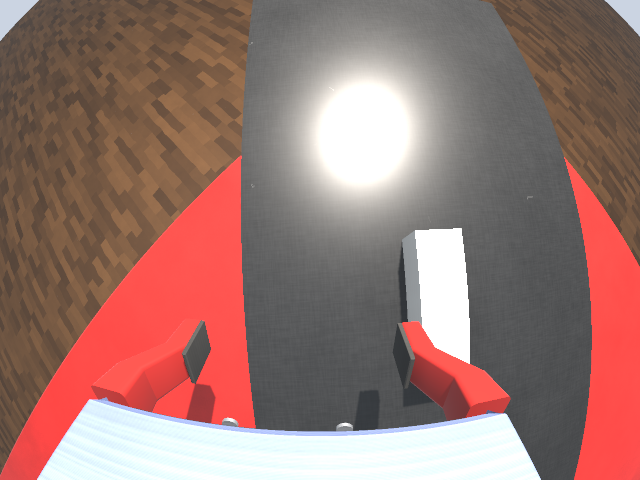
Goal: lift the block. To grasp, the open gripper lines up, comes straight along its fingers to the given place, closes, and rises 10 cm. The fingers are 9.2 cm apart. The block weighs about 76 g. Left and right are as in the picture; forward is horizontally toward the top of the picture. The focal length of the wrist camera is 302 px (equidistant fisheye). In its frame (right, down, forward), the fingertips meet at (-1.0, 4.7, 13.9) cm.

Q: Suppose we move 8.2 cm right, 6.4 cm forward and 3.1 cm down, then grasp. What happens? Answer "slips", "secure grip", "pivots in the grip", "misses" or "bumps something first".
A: secure grip

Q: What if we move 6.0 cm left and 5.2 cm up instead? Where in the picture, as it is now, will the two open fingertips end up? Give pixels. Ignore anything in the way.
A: (49, 329) and (245, 361)

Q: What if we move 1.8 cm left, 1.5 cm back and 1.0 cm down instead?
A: (184, 357) and (354, 365)
